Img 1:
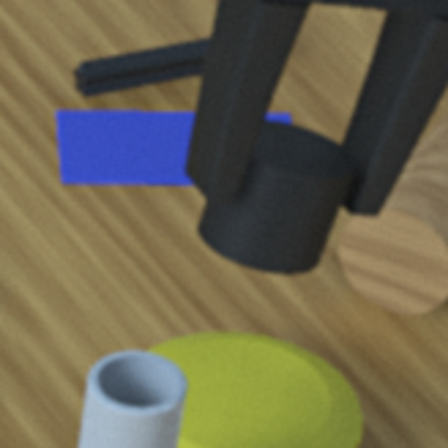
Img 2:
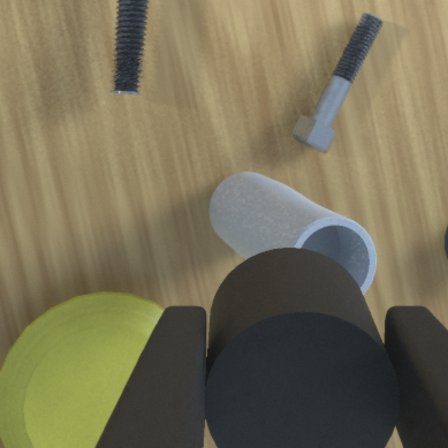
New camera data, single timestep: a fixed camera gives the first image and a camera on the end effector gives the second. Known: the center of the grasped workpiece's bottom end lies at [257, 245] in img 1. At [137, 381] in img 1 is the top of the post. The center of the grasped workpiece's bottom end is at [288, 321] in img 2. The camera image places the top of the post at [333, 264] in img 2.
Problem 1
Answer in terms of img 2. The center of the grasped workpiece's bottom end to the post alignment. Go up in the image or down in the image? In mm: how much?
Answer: Up, 0.1 mm

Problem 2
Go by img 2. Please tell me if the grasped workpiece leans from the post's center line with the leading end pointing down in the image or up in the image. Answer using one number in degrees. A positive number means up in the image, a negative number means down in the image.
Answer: 9.0

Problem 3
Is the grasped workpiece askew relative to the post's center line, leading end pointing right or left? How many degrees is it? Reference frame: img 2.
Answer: Right, 14.1 deg

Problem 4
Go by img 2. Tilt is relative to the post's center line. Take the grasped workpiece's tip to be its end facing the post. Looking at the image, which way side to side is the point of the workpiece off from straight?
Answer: Right
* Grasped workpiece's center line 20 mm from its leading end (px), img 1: [288, 161]
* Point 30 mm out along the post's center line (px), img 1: [153, 275]
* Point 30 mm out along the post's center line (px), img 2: [396, 303]
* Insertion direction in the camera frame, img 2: [-0.25, -0.02, 0.97]
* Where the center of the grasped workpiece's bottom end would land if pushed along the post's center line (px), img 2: [237, 270]
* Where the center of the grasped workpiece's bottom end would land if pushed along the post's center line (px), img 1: [236, 367]
